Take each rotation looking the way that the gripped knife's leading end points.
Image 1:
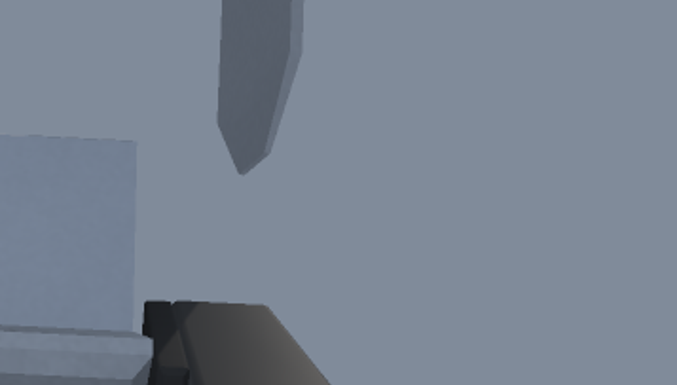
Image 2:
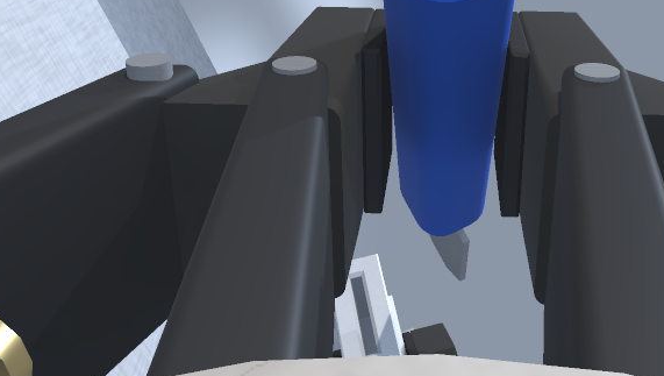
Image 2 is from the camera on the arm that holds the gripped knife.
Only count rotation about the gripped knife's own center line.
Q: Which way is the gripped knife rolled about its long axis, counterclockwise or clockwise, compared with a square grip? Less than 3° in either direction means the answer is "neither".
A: counterclockwise

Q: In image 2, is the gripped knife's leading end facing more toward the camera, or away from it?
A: away

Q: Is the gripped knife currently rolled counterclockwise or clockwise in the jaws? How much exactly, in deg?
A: counterclockwise, 29°
